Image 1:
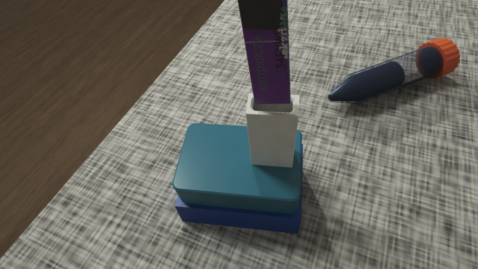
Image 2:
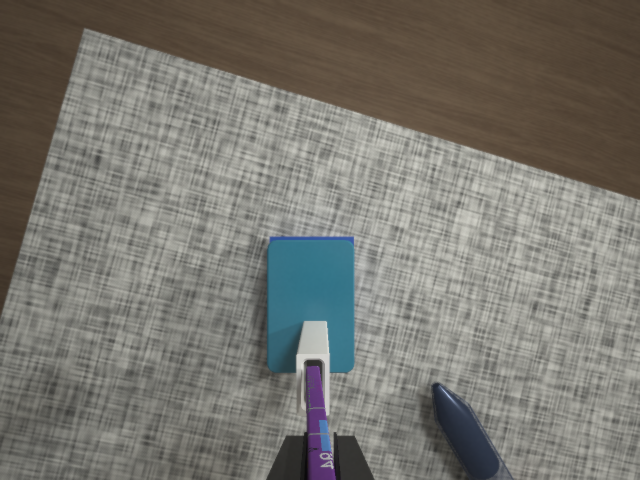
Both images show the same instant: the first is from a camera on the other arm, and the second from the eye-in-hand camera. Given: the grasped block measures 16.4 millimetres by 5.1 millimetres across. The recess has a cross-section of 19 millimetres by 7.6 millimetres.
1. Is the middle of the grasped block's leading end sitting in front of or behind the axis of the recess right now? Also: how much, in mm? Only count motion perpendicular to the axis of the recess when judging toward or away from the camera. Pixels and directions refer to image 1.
0 mm
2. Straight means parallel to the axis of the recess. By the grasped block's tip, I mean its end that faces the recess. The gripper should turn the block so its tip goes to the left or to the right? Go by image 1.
So the tip goes to the left.
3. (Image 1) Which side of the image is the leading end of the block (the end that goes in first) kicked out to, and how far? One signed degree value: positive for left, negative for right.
-4°
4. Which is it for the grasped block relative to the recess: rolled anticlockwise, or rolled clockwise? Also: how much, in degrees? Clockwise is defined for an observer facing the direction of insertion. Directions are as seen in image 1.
0°
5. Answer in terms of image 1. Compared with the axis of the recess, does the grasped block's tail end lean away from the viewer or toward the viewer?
Away
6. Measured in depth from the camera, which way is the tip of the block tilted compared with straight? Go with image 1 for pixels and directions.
Toward the camera
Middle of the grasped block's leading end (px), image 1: (272, 100)
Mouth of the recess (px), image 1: (272, 104)
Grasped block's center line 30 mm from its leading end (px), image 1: (267, 46)
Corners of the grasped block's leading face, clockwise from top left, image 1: (255, 96), (290, 96), (290, 104), (254, 104)
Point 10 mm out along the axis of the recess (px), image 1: (272, 89)
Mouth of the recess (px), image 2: (312, 384)
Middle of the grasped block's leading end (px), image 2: (312, 388)
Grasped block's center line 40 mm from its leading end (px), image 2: (317, 453)
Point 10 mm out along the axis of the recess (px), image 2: (312, 398)
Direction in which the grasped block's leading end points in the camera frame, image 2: [-0.05, 0.08, 1.00]
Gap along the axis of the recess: 3 mm
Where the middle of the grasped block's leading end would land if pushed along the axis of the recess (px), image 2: (312, 384)
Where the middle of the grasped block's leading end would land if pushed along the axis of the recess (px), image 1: (272, 104)
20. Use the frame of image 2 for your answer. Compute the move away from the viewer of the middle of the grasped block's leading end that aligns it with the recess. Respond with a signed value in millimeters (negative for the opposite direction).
0
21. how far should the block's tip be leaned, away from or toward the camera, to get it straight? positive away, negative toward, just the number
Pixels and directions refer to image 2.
-5°
